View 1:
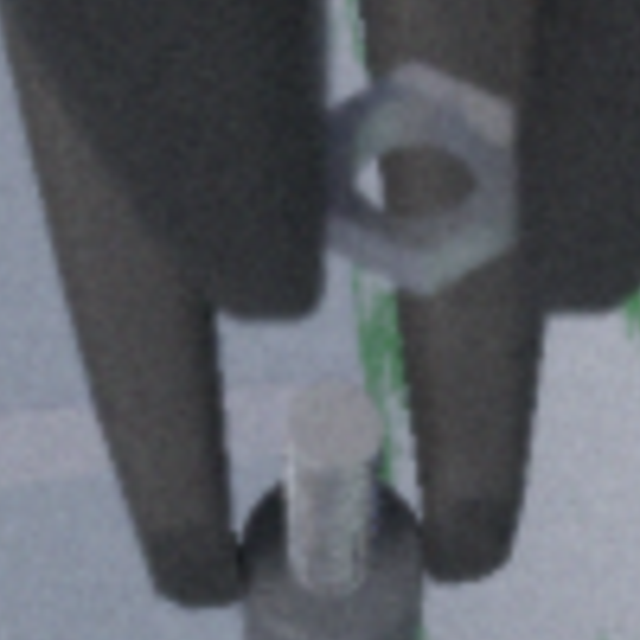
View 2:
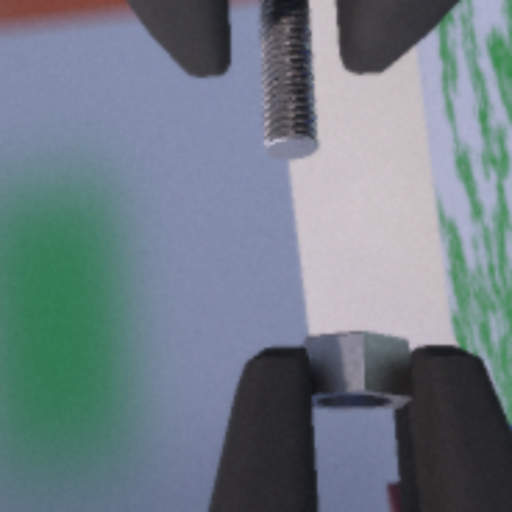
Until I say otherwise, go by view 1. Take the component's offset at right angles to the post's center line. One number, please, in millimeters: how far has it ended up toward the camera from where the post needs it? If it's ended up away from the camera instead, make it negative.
-4.0 mm
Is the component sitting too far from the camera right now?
Yes
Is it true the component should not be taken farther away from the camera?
Yes
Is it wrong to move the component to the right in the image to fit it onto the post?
Yes
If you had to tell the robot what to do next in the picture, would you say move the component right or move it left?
I'd say move it left.
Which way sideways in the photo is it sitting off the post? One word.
right
